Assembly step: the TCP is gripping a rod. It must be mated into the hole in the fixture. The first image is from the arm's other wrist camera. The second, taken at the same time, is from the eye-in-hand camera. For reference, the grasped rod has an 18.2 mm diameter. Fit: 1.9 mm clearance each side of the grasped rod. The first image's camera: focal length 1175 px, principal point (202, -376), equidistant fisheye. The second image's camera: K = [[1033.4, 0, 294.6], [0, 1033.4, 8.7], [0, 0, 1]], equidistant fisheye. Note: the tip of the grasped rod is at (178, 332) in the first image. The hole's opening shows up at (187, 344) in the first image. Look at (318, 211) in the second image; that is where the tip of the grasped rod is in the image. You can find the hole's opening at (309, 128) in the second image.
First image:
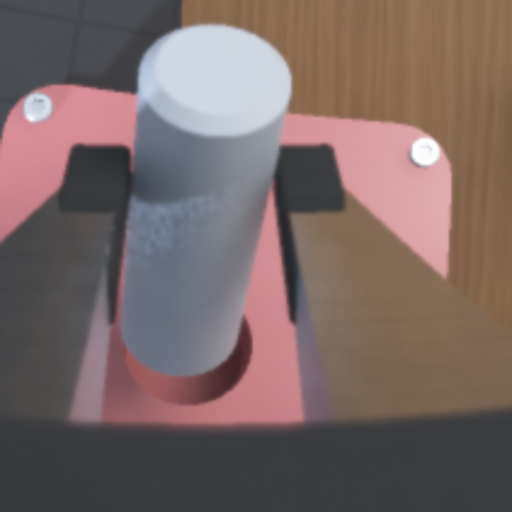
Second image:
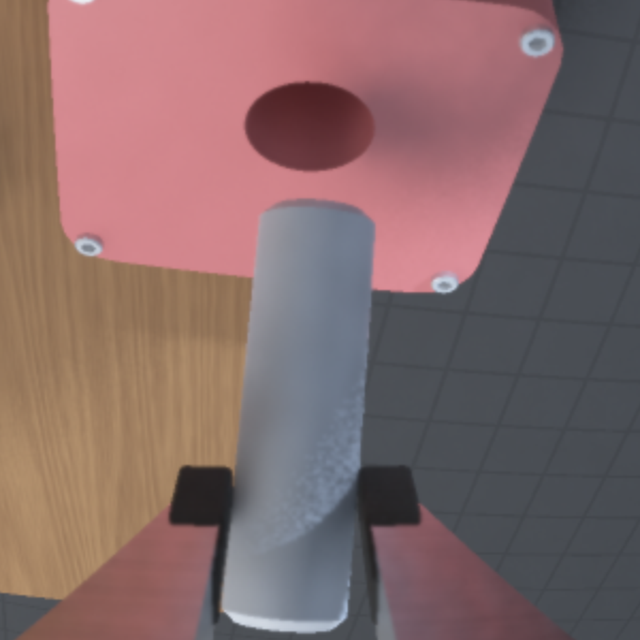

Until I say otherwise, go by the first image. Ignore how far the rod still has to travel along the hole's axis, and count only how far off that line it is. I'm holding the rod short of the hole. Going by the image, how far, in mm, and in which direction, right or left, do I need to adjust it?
1.9 mm, right

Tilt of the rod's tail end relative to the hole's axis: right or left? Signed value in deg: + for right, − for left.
3

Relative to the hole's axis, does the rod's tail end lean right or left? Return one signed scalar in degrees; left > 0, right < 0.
-3

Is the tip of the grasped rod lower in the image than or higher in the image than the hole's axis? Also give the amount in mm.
higher, 0.5 mm

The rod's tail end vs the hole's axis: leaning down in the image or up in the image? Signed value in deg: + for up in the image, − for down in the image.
24

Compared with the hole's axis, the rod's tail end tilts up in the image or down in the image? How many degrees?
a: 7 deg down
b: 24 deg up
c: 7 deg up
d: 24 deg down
b
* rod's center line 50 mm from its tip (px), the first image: (206, 140)
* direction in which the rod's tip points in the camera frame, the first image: [-0.08, 0.90, 0.43]
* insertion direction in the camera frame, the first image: [-0.04, 0.64, 0.77]
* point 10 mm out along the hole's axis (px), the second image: (307, 173)
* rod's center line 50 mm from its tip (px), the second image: (291, 534)
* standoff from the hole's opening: 17.3 mm
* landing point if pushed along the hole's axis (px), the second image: (320, 131)
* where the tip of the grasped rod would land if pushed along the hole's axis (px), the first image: (176, 341)

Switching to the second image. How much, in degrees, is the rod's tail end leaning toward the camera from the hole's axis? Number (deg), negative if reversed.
-24

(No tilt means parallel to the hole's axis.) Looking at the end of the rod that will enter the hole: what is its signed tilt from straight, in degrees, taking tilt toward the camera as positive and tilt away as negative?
24°

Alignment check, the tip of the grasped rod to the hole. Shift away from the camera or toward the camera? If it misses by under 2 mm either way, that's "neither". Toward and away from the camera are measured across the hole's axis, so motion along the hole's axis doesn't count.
neither
